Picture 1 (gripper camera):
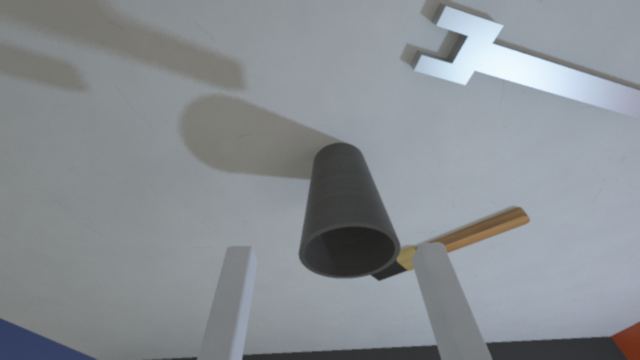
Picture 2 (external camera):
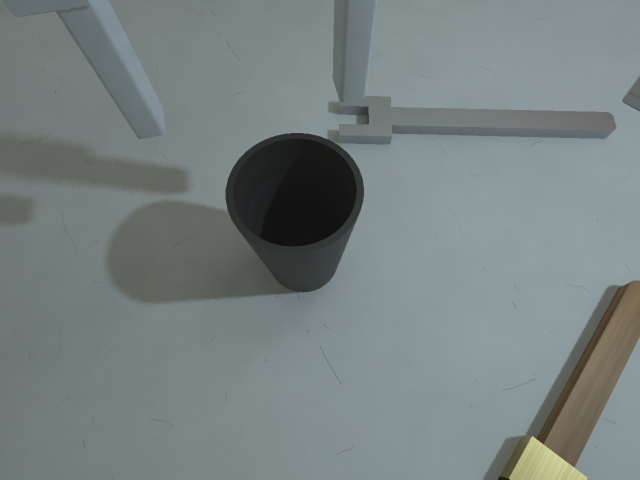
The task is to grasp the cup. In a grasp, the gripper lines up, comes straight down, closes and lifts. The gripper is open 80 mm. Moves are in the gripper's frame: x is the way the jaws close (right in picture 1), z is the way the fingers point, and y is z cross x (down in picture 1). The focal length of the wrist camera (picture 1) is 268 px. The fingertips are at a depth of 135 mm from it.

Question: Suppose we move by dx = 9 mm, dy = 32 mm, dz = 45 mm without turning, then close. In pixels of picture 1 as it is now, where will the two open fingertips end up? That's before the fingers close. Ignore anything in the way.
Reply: (285, 222) and (397, 220)

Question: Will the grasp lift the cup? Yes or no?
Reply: Yes

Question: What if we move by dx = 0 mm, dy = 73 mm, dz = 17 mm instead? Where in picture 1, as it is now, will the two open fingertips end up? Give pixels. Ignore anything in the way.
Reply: (275, 288) and (383, 286)

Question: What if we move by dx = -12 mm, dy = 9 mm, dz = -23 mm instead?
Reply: (224, 309) and (396, 305)
